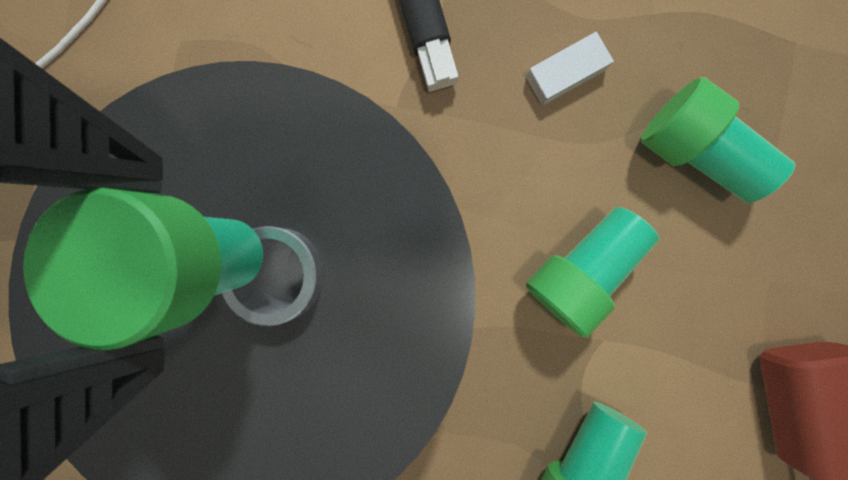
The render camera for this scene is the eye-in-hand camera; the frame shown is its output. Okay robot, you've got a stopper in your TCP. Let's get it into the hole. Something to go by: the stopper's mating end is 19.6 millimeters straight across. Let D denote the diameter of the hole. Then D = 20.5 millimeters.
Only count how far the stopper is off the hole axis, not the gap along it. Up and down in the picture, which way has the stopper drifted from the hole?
Up

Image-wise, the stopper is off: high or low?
High

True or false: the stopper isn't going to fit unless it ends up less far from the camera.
True

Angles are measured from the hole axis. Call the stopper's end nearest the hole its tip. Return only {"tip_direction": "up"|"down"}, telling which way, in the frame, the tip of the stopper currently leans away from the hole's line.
{"tip_direction": "up"}

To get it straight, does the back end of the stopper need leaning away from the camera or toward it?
Toward the camera

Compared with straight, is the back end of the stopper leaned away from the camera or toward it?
Away from the camera

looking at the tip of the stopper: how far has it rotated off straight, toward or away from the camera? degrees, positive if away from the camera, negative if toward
-1.9°
